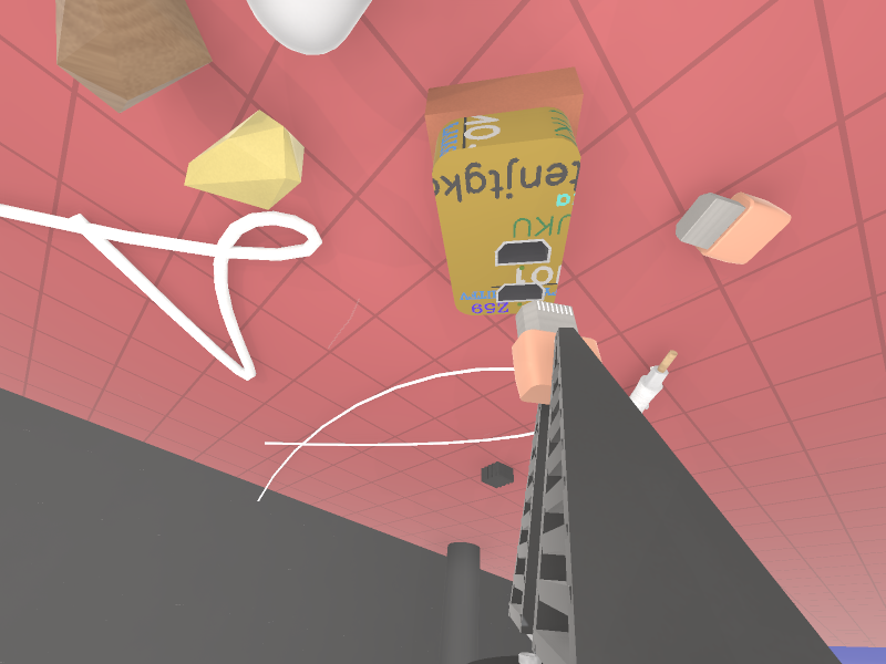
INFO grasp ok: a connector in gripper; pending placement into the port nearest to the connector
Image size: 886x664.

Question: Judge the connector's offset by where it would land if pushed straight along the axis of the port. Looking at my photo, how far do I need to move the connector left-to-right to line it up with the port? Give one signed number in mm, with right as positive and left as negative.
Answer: -5.5 mm
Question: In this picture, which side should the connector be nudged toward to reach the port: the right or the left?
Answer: It should be nudged toward the left.
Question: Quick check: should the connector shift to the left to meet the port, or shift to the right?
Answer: It should shift to the left.
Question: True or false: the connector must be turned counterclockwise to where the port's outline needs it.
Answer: True
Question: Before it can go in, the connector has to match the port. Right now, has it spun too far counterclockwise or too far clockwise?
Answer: clockwise
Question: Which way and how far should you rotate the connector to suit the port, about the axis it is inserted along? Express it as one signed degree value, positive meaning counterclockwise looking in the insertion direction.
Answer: +21°
